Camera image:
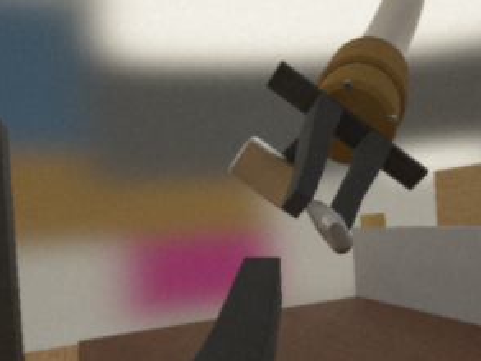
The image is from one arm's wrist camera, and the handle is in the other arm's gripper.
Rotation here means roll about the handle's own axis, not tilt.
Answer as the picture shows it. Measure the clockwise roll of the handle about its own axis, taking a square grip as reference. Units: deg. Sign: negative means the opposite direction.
+28.6

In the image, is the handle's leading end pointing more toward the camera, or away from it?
toward

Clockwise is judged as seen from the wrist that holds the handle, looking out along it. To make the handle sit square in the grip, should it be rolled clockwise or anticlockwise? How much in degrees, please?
clockwise, 28.6 degrees
